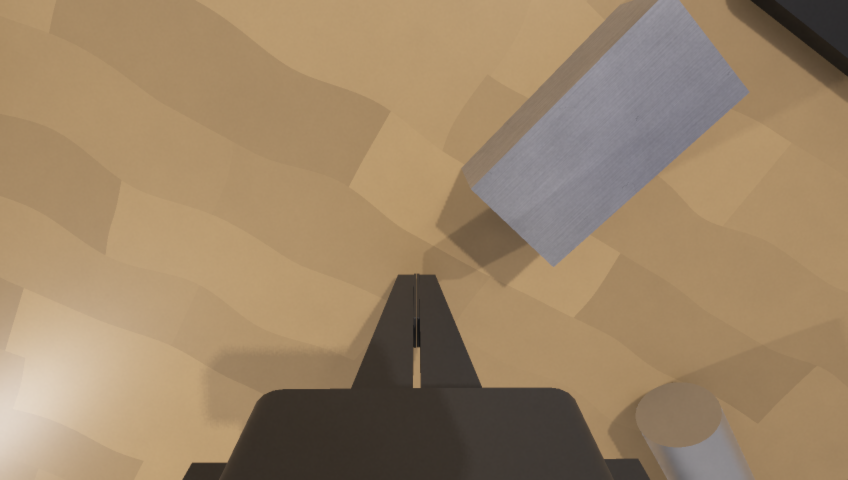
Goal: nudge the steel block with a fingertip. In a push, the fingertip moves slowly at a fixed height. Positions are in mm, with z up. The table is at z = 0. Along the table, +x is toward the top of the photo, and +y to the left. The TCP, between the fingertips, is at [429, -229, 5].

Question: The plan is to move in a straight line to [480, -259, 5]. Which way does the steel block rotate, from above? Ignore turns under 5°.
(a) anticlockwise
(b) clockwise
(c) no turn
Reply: b

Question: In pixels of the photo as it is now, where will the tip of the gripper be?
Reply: [502, 150]
